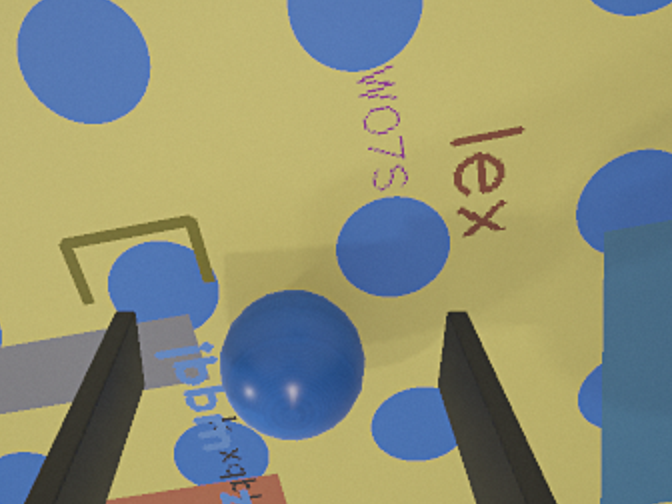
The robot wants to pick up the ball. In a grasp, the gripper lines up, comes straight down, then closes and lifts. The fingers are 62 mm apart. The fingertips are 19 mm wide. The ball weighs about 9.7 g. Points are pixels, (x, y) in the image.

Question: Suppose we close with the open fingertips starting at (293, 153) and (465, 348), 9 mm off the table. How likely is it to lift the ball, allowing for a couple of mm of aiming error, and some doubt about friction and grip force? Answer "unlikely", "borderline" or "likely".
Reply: unlikely
